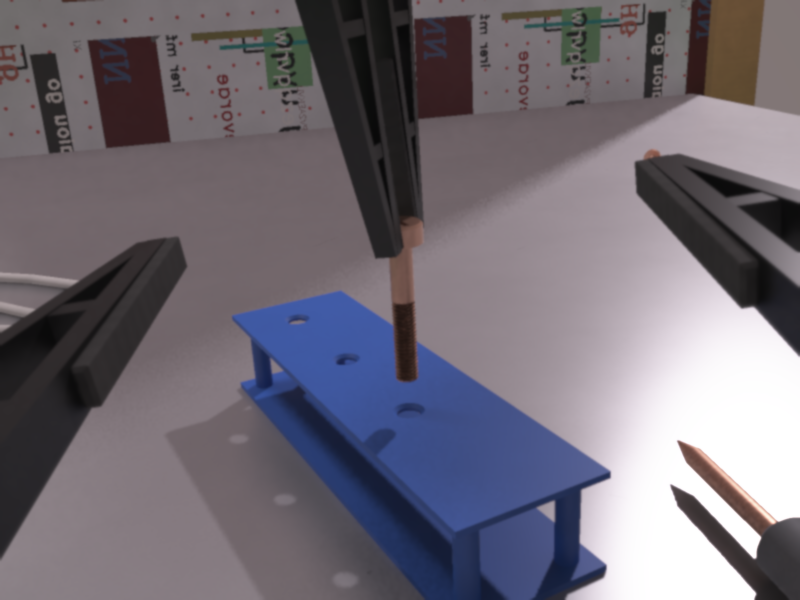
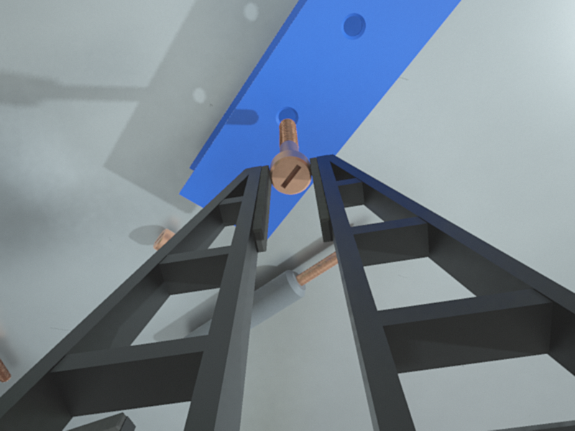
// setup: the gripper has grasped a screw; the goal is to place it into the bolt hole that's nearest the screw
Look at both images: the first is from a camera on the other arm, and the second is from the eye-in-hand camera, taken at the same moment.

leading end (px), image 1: (407, 377)
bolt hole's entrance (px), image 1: (408, 410)
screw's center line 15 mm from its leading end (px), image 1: (403, 312)
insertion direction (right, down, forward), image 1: [0.05, 0.93, 0.36]
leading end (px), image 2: (287, 126)
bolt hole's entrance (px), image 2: (287, 117)
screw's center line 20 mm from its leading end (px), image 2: (289, 152)
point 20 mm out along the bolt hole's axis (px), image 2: (288, 141)
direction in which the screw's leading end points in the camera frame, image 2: [-0.02, -0.50, 0.87]
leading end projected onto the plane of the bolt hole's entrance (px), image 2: (286, 118)
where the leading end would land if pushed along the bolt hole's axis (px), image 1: (408, 410)
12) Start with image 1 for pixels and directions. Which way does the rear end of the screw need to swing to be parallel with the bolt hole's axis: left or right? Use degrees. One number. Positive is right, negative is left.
0
